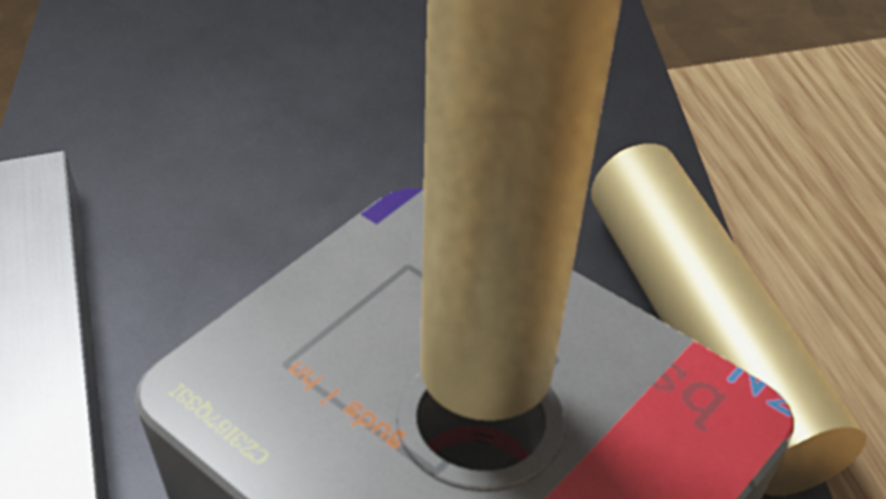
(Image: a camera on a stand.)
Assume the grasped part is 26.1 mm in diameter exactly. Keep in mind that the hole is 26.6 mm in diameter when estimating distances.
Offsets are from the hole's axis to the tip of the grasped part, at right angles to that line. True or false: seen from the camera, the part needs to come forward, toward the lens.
True
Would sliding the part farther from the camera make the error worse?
Yes
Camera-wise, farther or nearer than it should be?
Farther
